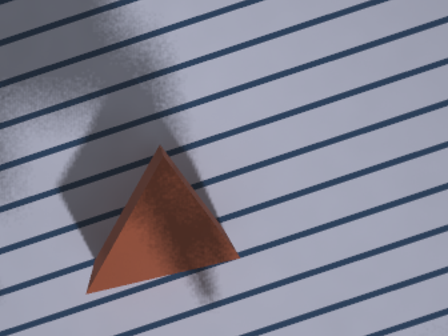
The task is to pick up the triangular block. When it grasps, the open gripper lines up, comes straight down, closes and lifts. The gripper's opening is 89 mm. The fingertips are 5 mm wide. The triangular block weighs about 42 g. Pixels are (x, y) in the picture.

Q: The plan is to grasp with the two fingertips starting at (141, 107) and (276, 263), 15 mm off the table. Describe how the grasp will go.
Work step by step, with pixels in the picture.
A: Way in: clear.
Between the pads: nothing. They close 3 mm to the side of it.
Answer: The fingers miss it, and close on air.
